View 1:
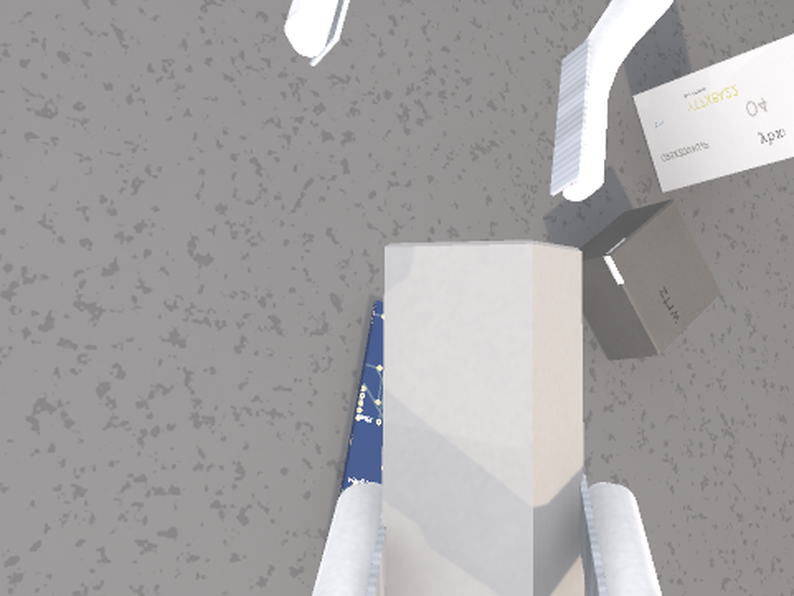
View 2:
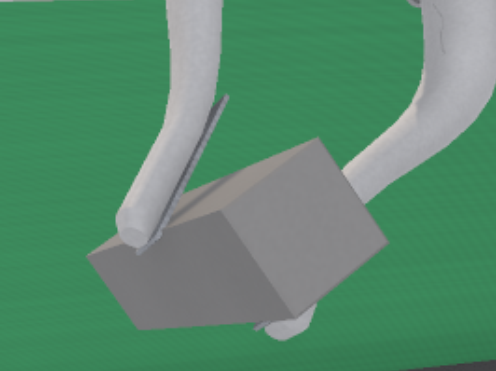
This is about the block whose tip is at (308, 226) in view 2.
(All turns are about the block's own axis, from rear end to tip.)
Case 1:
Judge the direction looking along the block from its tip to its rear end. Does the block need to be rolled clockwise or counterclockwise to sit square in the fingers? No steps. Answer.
Counterclockwise
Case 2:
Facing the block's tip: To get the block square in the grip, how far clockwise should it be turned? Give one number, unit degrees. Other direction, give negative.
-23
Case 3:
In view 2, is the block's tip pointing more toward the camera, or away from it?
Toward
